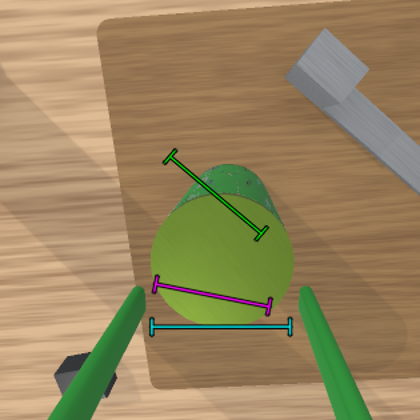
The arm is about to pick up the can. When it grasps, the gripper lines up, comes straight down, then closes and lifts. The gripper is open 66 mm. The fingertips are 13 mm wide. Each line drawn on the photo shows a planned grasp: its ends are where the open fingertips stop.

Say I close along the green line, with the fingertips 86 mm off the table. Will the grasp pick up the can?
No
